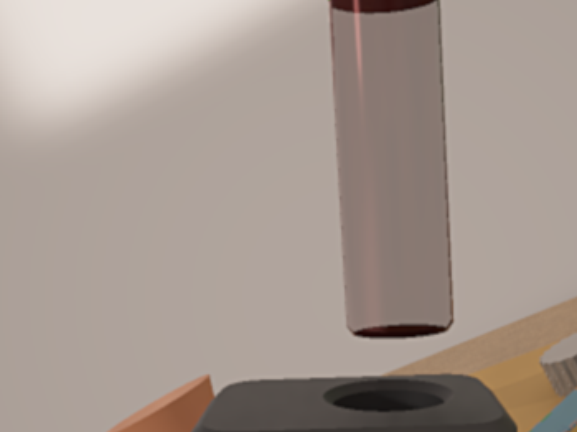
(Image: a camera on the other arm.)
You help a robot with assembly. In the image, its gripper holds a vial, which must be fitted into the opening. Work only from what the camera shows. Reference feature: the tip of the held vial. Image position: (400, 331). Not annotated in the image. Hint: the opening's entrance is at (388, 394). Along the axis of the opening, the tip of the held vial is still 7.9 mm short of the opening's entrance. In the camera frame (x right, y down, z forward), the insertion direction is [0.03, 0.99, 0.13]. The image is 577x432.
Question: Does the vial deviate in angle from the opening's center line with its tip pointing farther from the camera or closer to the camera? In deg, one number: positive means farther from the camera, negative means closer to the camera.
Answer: -1

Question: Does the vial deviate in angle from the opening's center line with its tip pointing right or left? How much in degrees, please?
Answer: 1 deg right

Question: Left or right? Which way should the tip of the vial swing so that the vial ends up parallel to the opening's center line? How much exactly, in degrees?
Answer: 1 deg left

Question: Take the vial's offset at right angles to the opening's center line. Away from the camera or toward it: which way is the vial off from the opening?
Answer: away
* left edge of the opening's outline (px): (332, 395)
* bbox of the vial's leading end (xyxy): [352, 324, 448, 339]
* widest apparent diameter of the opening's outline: 112 px
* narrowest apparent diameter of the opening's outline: 28 px
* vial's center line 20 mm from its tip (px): (392, 174)
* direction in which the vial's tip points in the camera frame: [0.05, 0.99, 0.10]
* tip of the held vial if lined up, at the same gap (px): (386, 333)
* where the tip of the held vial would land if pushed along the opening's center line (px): (401, 391)
